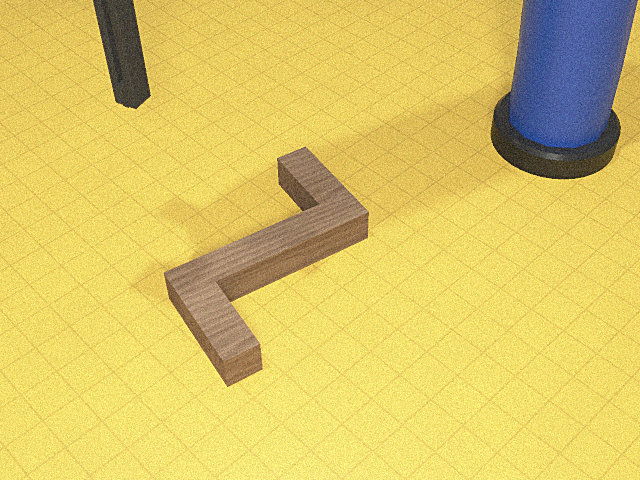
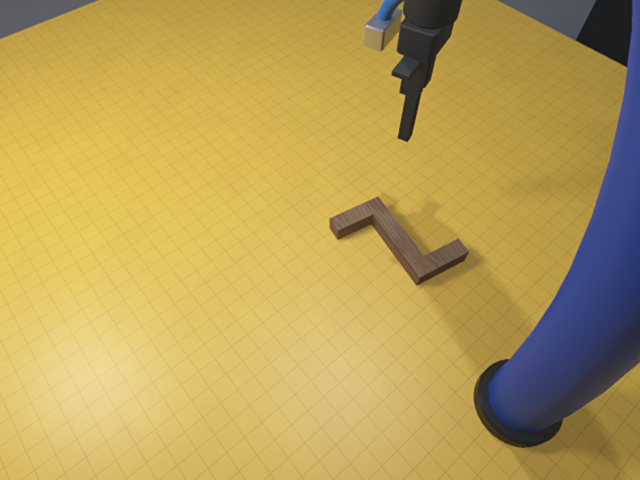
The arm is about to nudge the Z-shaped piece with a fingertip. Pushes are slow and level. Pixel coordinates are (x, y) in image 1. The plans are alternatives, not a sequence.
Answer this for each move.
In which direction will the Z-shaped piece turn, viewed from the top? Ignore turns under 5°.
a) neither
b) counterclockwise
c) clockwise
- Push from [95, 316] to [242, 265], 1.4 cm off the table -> a
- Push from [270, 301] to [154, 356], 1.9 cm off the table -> c
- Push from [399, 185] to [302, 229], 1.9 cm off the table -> a
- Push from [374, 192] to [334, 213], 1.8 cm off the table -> a
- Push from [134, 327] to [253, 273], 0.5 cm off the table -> a
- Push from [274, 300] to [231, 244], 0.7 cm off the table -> c
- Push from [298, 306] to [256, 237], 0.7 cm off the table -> a
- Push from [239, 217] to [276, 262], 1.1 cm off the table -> a
